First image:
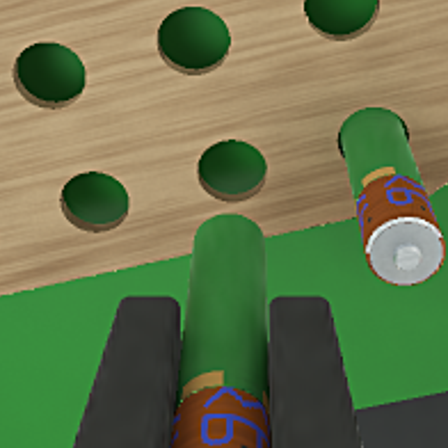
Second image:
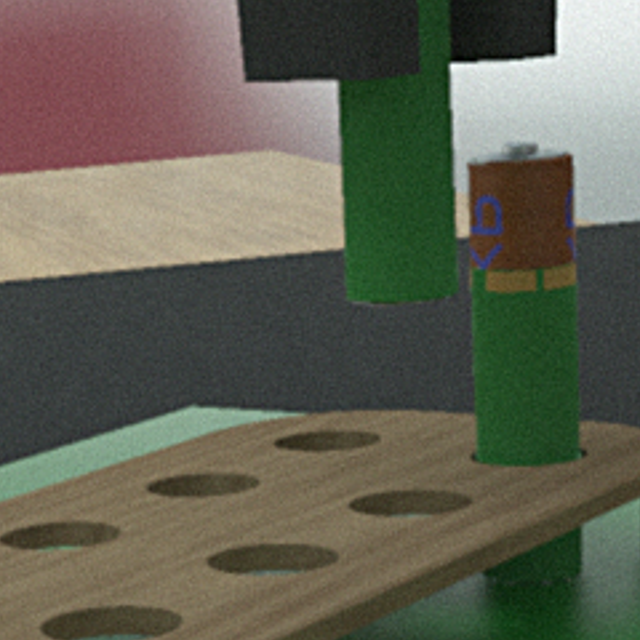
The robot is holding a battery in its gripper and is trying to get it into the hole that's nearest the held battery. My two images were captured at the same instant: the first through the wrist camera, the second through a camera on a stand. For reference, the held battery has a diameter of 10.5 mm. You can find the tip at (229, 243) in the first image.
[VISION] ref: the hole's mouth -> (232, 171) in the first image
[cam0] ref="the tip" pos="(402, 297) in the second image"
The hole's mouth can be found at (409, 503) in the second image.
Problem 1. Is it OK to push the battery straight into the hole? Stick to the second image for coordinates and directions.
Yes. It's lined up and straight, so guide it straight in.
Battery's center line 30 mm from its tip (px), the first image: (222, 404)
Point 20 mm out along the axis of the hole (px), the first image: (229, 242)
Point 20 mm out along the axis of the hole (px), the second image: (402, 299)
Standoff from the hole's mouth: 20.1 mm
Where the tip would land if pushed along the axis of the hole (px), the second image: (410, 503)
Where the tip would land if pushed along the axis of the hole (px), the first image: (232, 171)

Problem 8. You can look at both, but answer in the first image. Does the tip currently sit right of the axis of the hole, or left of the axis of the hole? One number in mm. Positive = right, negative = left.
0.0
